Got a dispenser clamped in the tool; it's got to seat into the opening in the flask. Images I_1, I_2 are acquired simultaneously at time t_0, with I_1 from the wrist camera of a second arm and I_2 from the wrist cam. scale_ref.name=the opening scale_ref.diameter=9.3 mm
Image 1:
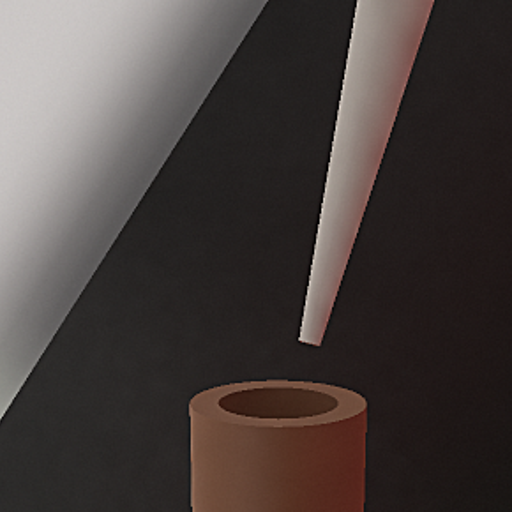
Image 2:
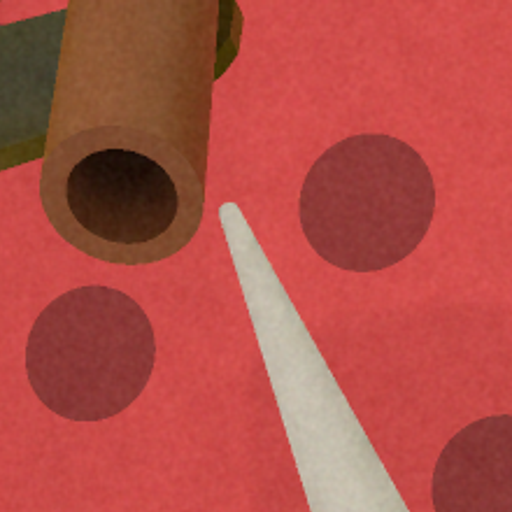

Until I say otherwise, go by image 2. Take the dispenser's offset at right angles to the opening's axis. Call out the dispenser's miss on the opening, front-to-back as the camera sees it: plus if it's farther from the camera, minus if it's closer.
-2.1 mm
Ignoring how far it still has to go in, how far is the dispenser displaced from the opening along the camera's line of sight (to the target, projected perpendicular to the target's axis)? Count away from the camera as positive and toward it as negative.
-2.1 mm
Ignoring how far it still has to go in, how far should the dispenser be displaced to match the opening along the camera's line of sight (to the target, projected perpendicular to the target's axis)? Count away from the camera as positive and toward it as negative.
+2.1 mm
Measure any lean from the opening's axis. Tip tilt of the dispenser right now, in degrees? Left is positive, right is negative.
+19°
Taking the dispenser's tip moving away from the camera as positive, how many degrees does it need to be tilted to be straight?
5°
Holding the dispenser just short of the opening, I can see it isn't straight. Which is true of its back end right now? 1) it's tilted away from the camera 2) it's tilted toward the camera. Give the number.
1
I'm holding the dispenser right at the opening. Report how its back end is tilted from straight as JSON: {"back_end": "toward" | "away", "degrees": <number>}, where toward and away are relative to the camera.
{"back_end": "away", "degrees": 5}
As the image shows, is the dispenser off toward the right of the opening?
Yes
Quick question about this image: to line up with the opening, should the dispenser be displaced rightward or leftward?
It should be displaced leftward.
